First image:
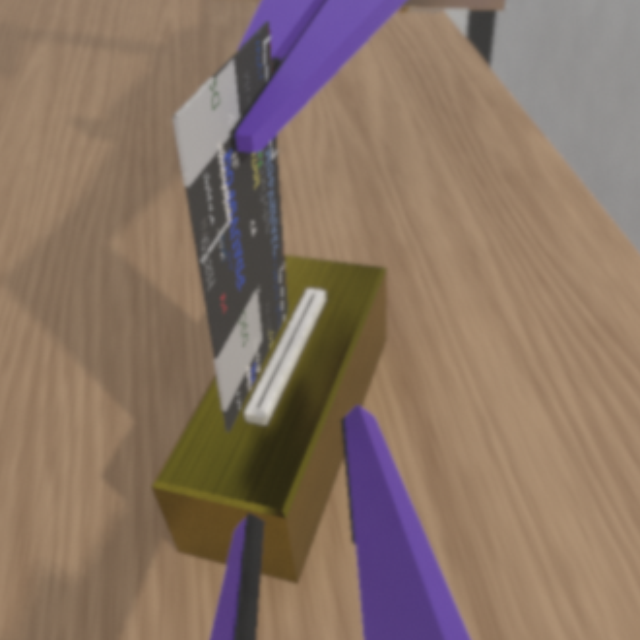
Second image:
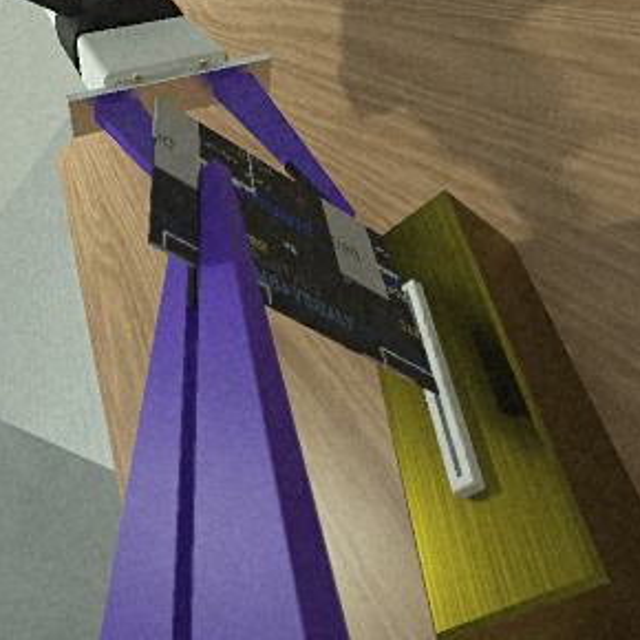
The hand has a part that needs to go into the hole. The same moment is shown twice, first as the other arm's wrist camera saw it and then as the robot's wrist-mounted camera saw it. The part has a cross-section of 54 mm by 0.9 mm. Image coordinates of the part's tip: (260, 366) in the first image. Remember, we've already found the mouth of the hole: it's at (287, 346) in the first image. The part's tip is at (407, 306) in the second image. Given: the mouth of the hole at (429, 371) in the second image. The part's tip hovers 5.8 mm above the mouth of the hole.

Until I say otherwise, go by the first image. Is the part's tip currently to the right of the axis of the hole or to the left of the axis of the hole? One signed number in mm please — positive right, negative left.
-9.4
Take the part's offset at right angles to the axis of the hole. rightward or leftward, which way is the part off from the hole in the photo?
leftward
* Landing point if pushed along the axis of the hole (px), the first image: (262, 380)
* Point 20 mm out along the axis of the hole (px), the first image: (281, 296)
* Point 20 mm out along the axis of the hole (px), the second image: (377, 338)
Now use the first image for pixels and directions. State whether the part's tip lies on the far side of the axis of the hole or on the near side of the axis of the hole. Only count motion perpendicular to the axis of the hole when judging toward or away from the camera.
Near side
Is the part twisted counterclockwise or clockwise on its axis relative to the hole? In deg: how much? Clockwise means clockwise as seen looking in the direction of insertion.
2° counterclockwise
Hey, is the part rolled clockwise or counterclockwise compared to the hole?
Counterclockwise
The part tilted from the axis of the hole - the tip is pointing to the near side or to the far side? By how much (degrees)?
1° to the near side
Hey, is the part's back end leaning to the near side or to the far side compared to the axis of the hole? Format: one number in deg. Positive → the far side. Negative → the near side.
+1
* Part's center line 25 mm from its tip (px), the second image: (342, 268)
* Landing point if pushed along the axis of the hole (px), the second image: (421, 316)
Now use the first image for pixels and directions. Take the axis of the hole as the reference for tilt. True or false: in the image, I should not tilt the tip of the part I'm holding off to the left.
True
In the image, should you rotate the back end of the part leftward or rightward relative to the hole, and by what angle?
Leftward, 3°
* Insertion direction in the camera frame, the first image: [0.08, 0.68, 0.73]
